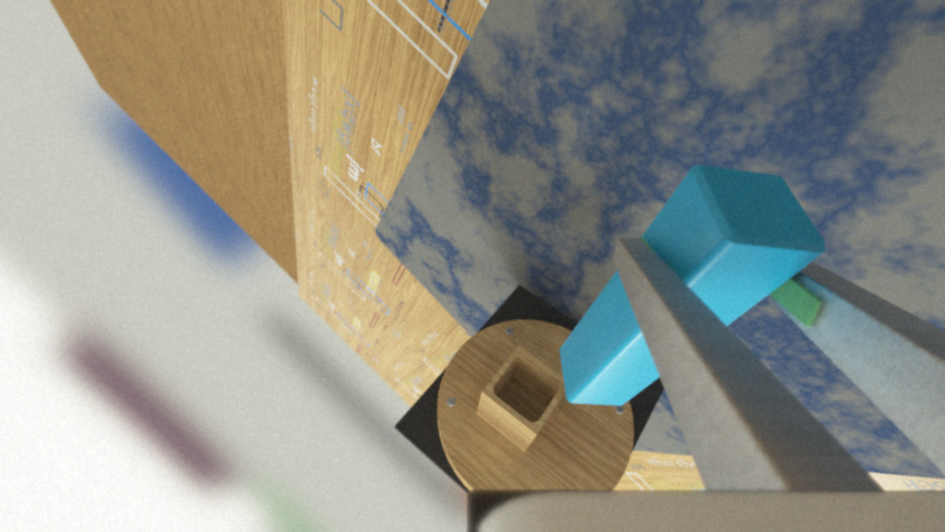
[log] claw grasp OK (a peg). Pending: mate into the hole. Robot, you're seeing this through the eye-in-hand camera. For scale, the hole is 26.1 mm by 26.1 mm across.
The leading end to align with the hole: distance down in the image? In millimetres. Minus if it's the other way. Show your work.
Leading end at (590, 375), hole at (527, 387)
Gap along the axis ≈ 44.8 mm
Pushed straight in, it lands at (562, 411)
Its miss has a component of 23.7 px down in the image
Scale that way ≈ 2.07 px/mm
Offset = 23.7 / 2.07 = 11.4 mm
Answer: -11.4

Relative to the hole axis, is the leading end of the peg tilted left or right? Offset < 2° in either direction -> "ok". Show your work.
Leading end at (590, 375)
50 mm back along its center line: (653, 310)
If it were straight, that would be at (640, 311)
The difference has a component of 13.9 px right
At about 3.29 px/mm, that's 13.9 / 3.29 = 4.2 mm
Its tail end leans asin(4.2 / 50) = 5° that way, so its leading end points left
Answer: Left
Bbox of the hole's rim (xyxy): [490, 352, 563, 425]
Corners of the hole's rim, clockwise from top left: (520, 352), (563, 383), (534, 425), (490, 390)
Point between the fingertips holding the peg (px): (685, 247)
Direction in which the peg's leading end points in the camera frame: [-0.15, 0.59, 0.79]
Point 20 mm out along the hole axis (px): (534, 371)
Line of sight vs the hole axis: 23°
